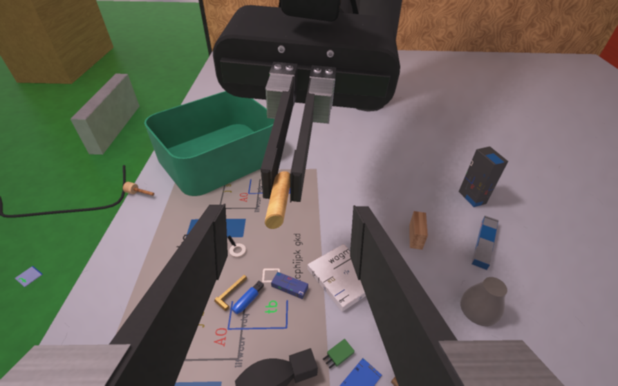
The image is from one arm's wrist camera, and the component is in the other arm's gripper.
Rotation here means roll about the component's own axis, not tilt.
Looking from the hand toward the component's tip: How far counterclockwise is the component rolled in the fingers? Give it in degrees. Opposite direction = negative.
+25
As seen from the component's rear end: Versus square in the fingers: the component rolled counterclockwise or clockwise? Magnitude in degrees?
Counterclockwise, 25°
